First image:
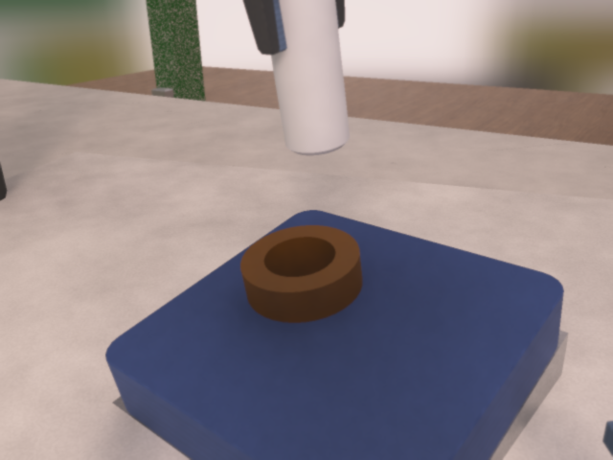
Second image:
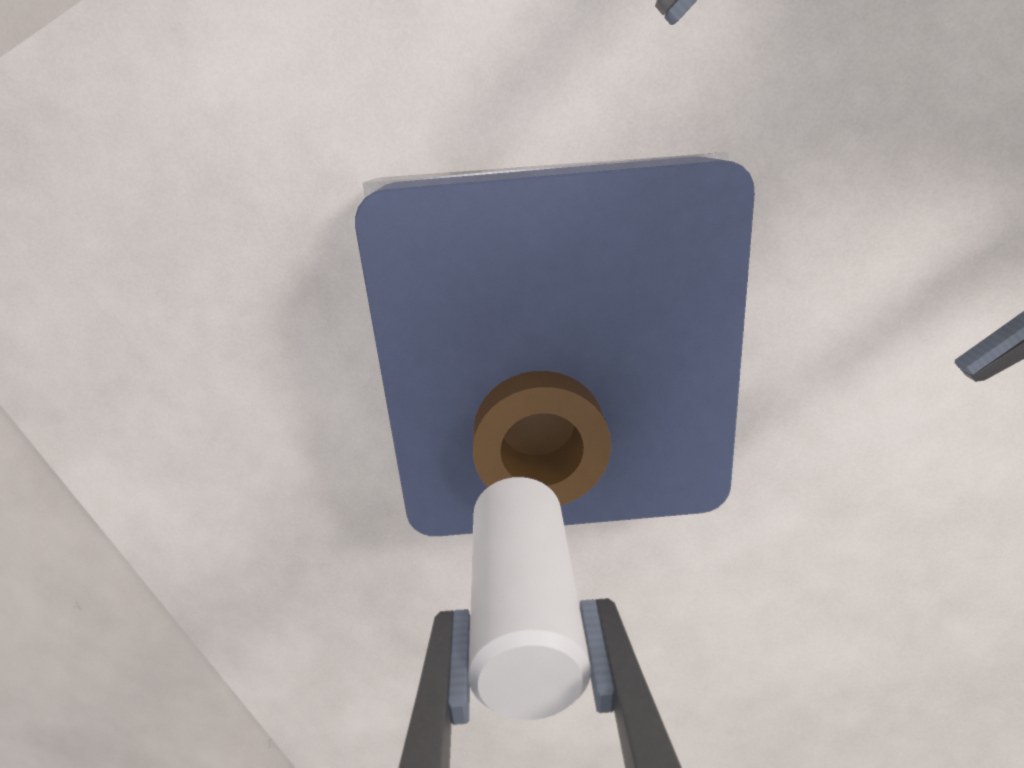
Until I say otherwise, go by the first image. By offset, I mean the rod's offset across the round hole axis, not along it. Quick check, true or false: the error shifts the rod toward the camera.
False
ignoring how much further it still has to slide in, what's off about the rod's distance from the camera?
it's too far
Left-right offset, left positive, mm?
-9 mm
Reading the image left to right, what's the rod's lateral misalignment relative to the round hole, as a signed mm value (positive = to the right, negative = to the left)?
+9 mm
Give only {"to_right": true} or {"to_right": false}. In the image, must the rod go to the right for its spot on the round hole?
{"to_right": false}
